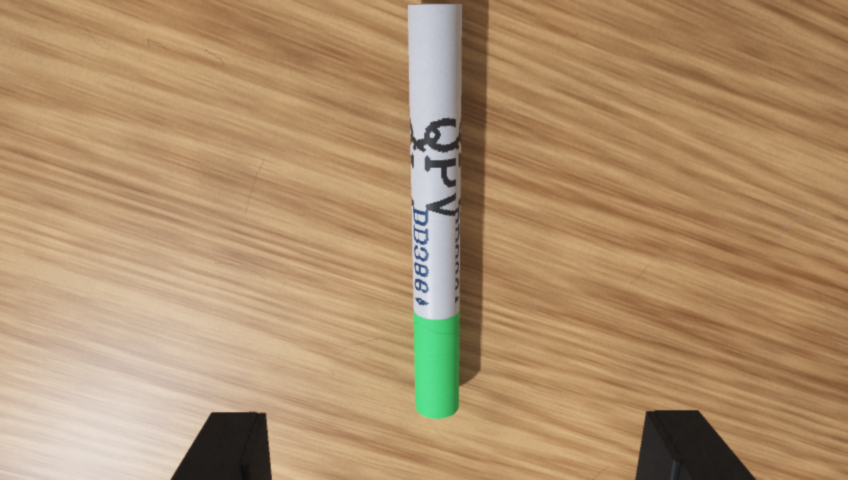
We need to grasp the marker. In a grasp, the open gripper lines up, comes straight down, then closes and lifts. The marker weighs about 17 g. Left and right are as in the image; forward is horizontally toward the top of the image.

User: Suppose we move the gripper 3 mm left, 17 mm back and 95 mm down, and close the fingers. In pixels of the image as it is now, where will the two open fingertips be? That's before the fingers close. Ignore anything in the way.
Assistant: [320, 314] and [535, 314]

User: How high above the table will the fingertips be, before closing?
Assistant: 4 mm

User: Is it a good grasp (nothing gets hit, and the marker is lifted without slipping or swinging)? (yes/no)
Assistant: yes
